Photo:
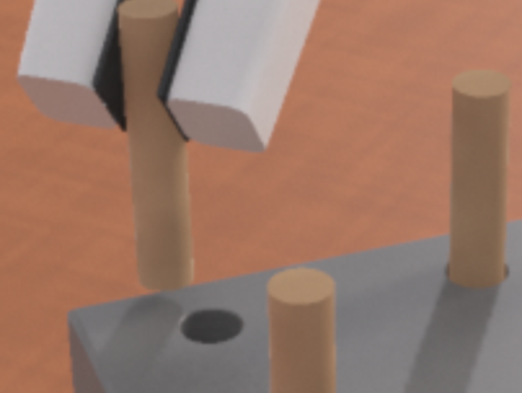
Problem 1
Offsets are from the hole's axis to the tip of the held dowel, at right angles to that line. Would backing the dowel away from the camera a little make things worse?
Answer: Yes
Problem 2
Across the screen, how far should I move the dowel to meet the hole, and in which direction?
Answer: 4 mm to the right
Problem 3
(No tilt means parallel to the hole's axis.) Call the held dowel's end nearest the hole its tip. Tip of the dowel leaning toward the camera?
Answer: Yes
